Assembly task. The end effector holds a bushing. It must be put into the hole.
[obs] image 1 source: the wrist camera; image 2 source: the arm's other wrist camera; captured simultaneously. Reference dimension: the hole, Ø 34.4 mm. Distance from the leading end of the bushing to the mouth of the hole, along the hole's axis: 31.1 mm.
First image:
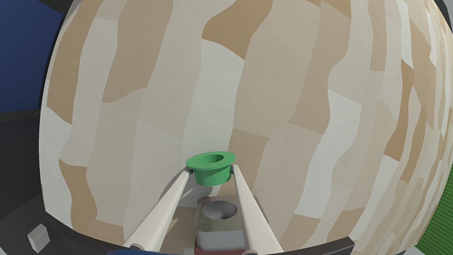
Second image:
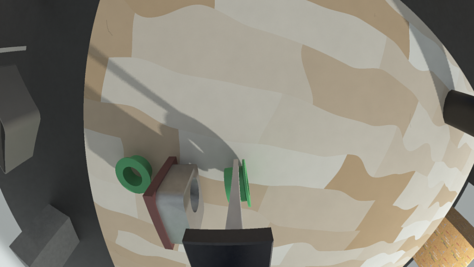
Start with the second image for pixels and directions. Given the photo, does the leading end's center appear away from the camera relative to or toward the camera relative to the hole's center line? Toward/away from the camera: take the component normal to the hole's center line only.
away
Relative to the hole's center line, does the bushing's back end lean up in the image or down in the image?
up
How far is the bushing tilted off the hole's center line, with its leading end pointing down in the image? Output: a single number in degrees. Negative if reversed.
5
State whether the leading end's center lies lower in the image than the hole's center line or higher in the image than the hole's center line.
higher
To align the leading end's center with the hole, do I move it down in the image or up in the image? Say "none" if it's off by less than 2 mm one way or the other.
down
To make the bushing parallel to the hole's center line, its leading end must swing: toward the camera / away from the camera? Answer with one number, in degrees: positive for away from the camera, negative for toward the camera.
-4
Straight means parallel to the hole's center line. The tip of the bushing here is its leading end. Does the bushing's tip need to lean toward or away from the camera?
It needs to lean toward the camera.
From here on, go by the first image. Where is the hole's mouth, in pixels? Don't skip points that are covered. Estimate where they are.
(219, 209)
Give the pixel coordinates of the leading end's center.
(213, 177)
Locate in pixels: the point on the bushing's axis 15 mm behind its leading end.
(211, 163)
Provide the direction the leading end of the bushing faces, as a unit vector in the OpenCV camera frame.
[0.12, 0.98, 0.15]
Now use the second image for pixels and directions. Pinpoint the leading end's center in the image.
(227, 185)
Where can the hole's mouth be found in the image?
(194, 194)
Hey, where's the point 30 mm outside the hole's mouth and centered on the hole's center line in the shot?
(226, 194)
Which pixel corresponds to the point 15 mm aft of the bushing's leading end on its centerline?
(243, 183)
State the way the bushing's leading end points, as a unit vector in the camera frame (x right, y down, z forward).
[-0.99, 0.15, 0.06]
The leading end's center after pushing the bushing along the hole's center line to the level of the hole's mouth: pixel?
(195, 186)
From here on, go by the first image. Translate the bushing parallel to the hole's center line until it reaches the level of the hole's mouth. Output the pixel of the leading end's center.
(214, 205)
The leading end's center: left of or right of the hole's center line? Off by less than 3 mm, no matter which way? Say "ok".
left
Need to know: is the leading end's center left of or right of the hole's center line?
left
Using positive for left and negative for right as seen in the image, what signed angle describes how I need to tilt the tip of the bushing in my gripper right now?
7°
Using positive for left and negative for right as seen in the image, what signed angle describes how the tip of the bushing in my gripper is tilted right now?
-7°
